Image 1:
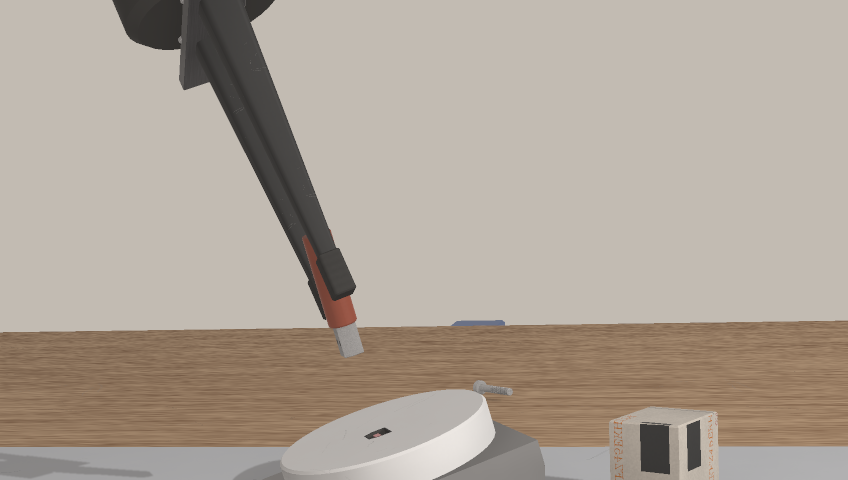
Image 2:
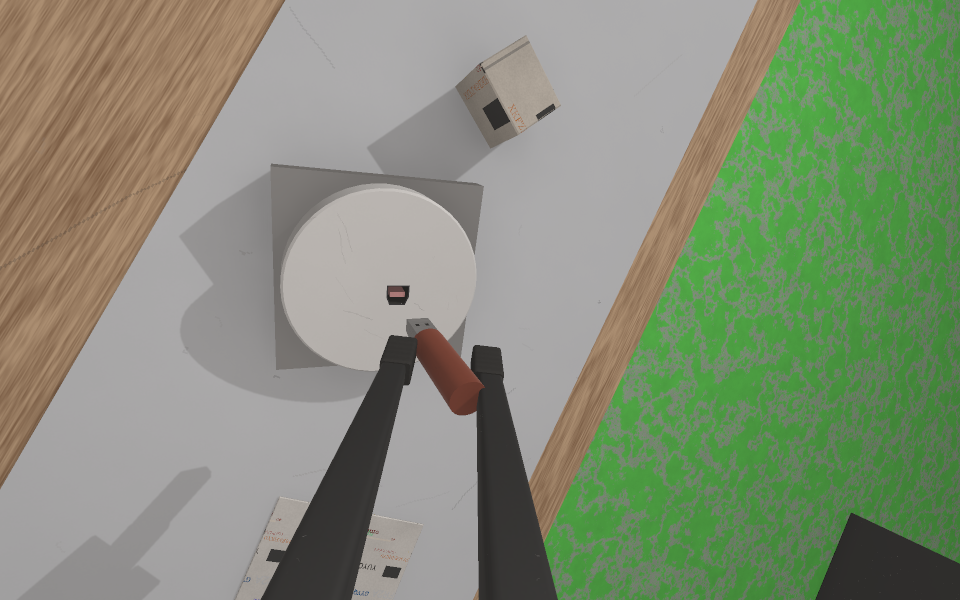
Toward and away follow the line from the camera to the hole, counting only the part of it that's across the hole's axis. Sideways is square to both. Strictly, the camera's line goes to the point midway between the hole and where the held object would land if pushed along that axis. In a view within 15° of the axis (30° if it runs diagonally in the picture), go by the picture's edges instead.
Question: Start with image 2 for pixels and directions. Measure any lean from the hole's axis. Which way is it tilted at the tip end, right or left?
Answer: left
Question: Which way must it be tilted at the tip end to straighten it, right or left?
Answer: right
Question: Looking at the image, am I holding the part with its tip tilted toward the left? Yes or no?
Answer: Yes
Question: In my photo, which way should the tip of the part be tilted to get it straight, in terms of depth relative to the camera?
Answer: Away from the camera
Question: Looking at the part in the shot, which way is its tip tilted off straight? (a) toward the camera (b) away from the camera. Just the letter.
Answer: a
